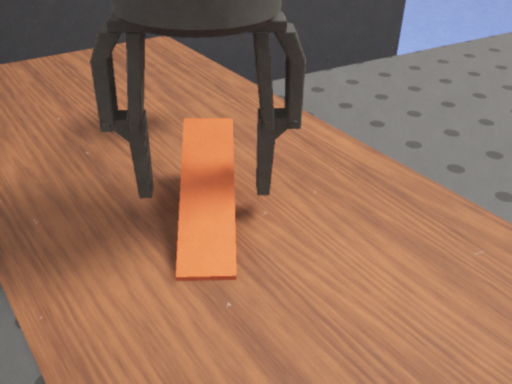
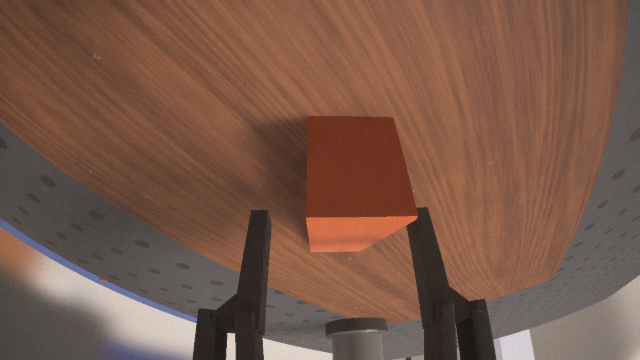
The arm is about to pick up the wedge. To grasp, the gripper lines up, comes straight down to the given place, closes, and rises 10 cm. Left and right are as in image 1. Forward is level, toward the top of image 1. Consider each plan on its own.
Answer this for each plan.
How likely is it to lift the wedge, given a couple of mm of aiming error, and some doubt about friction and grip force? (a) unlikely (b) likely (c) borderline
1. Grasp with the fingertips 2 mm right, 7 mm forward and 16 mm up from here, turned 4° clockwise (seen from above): c
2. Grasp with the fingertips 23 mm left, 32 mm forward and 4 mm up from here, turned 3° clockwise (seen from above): a
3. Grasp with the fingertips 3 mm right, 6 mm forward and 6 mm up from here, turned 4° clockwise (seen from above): b
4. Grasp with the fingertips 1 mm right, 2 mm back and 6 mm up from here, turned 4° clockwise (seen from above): b
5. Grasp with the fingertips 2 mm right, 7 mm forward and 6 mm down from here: b
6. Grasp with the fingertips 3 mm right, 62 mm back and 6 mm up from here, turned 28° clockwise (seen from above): a
